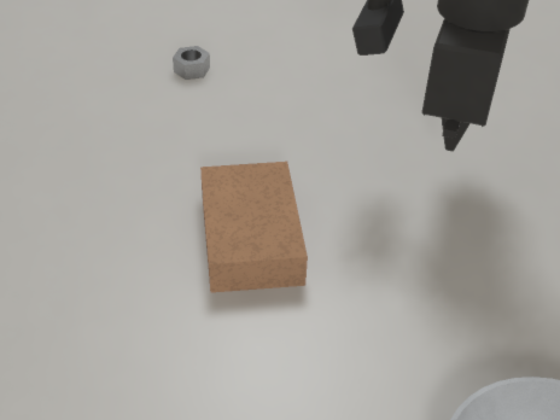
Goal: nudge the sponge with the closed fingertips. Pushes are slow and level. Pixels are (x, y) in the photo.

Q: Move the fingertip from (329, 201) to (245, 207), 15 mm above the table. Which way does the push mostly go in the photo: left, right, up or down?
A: left

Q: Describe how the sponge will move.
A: It slides, and turns counterclockwise by about 30° (seen from above).
